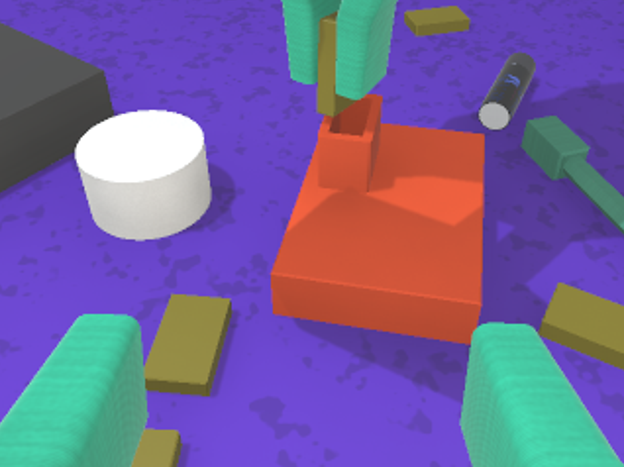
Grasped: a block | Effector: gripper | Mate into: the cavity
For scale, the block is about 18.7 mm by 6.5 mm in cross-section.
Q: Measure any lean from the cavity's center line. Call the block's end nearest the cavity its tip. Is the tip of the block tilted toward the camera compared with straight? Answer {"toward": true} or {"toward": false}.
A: {"toward": true}

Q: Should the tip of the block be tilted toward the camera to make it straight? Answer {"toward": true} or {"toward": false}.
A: {"toward": false}

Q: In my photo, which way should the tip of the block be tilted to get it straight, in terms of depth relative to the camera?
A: Away from the camera

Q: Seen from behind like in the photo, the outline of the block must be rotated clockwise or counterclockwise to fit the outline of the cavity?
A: counterclockwise

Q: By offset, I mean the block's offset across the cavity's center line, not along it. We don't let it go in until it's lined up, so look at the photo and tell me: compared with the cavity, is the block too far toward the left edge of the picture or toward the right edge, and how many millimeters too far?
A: Toward the left edge, 4.1 mm
